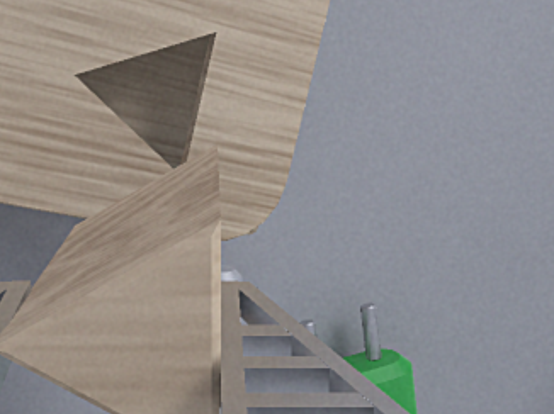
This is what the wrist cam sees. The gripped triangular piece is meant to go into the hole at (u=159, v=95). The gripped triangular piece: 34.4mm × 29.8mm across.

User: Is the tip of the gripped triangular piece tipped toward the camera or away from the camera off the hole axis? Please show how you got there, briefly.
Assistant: Tip at [170, 224]
50 mm back along its center line: [155, 293]
If it were straight, that would be at [261, 279]
The difference has a component of 86.8 px toward the camera
At about 5.85 px/mm, that's 86.8 / 5.85 = 14.8 mm
Its tail end leans asin(14.8 / 50) = 17° that way, so its tip points away from the camera
So: away
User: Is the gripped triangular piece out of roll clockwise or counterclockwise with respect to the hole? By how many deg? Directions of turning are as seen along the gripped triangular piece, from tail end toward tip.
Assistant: counterclockwise, 14 degrees
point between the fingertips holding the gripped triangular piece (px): [125, 293]
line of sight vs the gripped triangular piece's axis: 13 degrees
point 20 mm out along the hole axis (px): [185, 99]
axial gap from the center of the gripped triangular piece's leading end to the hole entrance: 20.6 mm
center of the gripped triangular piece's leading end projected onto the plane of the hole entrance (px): [144, 208]
